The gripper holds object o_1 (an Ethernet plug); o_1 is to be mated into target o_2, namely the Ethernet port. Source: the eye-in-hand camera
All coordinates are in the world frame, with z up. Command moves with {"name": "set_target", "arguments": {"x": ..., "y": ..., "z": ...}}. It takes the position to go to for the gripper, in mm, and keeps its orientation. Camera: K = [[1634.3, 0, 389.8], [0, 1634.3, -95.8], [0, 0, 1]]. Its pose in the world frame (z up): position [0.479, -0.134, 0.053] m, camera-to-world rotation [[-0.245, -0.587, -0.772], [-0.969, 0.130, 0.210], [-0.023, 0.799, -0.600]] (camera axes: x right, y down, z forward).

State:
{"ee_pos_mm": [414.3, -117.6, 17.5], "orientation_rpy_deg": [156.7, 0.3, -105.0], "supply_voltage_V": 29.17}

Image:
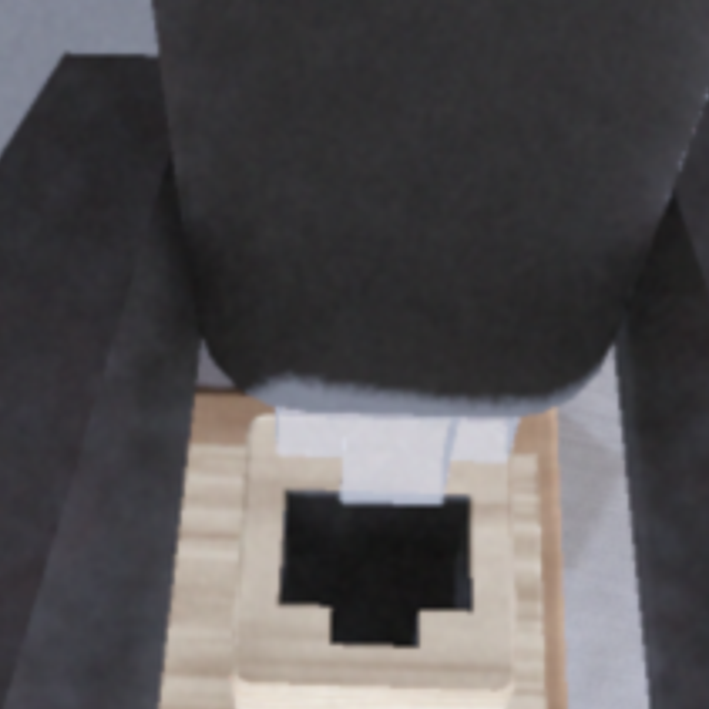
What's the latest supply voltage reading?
29.17 V
